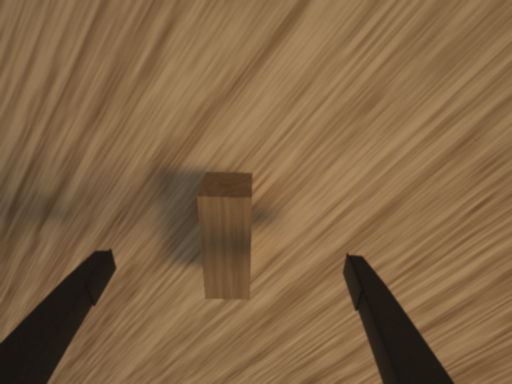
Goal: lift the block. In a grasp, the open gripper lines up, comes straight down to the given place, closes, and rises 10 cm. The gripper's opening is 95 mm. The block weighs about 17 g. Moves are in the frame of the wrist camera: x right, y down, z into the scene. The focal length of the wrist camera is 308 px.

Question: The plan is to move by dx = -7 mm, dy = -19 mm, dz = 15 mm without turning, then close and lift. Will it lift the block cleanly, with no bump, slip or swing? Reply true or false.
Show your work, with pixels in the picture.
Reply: Open fingertips: (114, 210) and (320, 214)
Their height above the table: 7 mm
Way in: clear.
The fingers overlap it by 15 mm from their tips.
Width at the pads: 21 mm
Once gripped, the pads press on it head-on.
Weight: about 17 g
Center of mass: (228, 237), 11 mm horizontally from the middle of where it's gripped
The pads can hold that.
Answer: true

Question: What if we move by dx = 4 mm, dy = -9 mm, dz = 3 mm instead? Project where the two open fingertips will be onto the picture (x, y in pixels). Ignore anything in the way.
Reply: (127, 236) and (353, 240)

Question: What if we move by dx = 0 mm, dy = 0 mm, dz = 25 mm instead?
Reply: (137, 247) and (330, 251)

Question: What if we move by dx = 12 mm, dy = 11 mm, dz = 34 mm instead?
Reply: (166, 266) and (348, 269)

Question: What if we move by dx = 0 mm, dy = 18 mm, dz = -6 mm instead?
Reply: (106, 308) and (348, 312)

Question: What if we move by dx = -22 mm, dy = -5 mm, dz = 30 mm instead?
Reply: (99, 236) and (285, 239)

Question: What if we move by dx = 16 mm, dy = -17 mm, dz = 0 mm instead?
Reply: (152, 216) and (382, 221)
